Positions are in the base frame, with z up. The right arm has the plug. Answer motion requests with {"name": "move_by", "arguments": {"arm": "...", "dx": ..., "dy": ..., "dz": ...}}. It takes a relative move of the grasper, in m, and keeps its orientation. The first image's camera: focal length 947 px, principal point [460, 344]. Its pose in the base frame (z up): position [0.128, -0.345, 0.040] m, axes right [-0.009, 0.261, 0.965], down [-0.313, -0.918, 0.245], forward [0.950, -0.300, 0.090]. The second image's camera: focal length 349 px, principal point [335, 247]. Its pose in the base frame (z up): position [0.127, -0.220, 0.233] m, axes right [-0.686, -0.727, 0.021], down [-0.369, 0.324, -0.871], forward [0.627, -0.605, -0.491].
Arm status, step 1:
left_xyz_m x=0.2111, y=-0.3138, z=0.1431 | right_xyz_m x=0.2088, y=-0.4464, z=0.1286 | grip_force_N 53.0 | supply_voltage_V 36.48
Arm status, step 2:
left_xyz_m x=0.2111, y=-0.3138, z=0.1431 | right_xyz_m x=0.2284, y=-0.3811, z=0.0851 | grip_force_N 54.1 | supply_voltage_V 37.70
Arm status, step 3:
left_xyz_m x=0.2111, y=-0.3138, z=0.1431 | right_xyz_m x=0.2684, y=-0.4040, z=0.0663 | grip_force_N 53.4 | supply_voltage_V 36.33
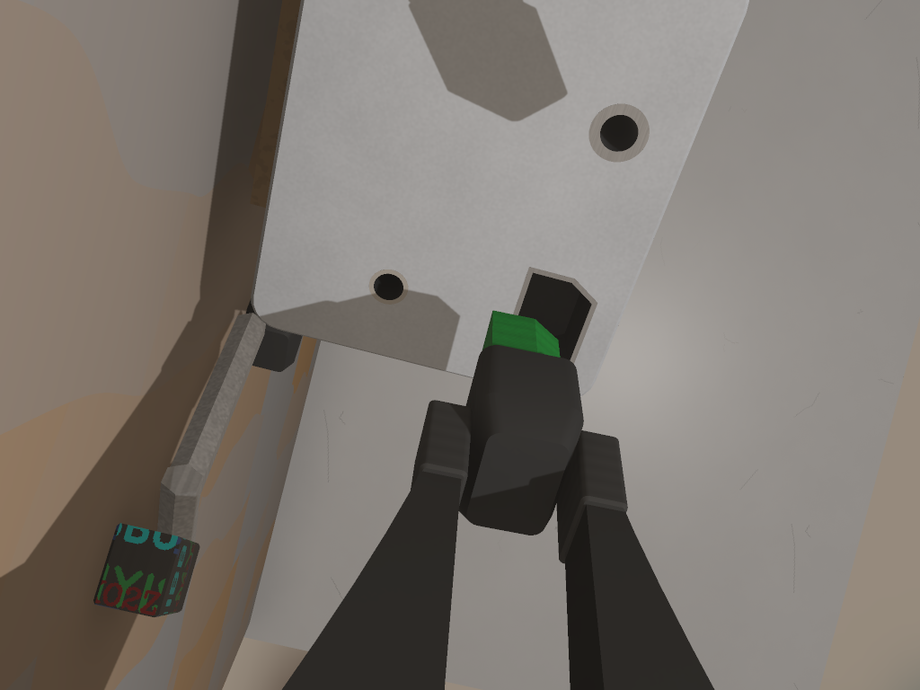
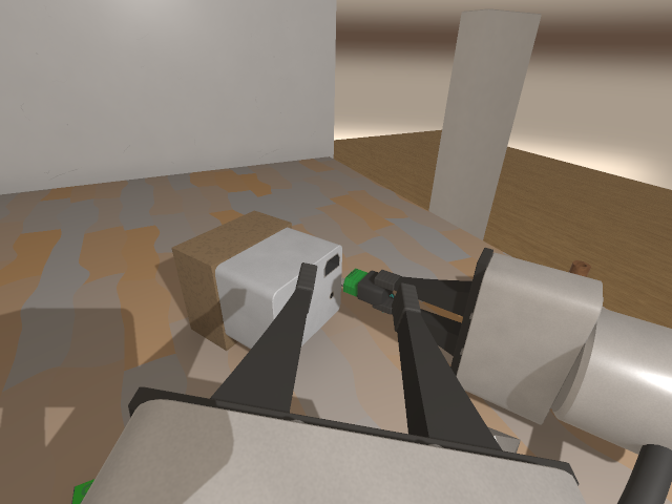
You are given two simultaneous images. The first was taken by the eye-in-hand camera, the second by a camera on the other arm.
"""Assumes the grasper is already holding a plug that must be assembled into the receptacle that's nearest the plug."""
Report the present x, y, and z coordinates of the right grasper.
x=0.2684, y=-0.4040, z=0.0663
